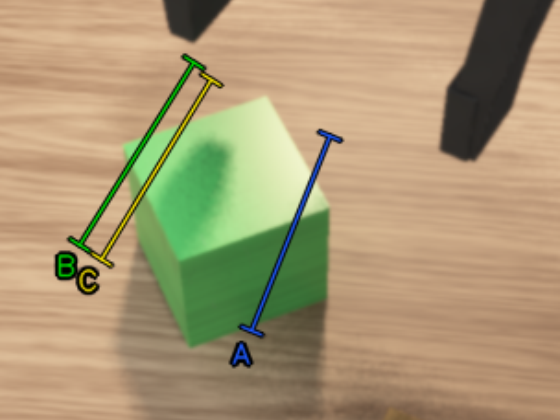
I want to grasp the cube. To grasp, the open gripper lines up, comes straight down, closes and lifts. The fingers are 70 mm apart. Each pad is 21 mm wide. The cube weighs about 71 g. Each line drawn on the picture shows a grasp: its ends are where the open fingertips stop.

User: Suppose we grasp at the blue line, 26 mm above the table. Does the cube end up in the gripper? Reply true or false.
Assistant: false
